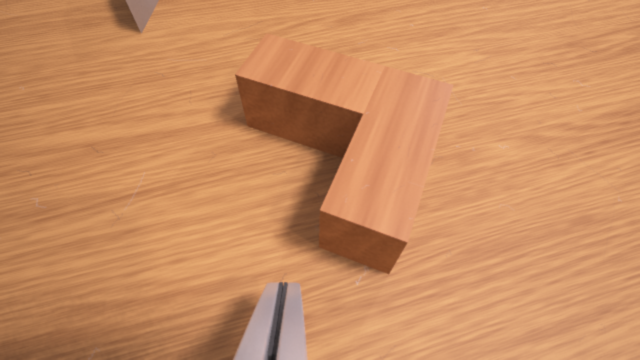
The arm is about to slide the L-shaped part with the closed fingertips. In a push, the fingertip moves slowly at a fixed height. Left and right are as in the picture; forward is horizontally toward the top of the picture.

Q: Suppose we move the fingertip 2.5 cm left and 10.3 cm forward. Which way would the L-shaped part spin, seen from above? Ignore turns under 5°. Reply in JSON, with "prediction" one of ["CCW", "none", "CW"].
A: {"prediction": "CW"}
